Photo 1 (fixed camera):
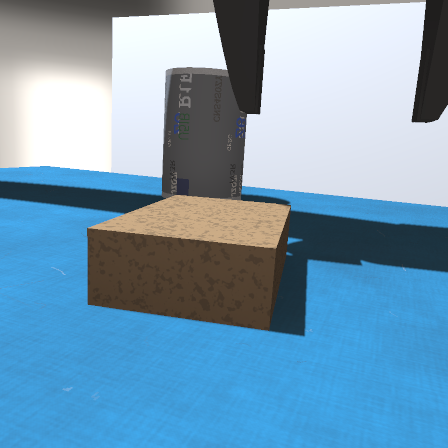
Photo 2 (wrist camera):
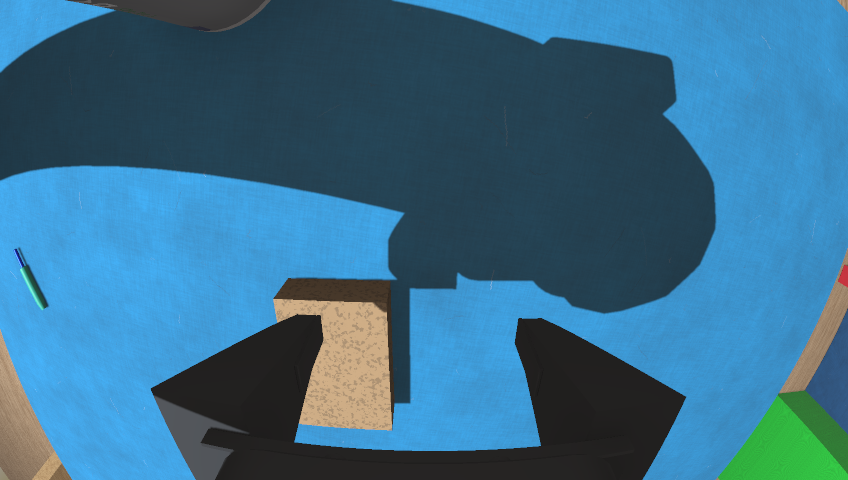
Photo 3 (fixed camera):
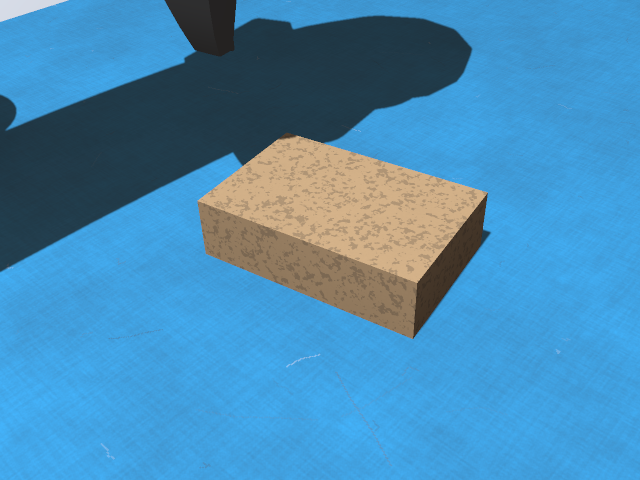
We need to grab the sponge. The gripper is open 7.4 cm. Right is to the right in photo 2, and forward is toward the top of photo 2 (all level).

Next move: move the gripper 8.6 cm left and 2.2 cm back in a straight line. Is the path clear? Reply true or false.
true
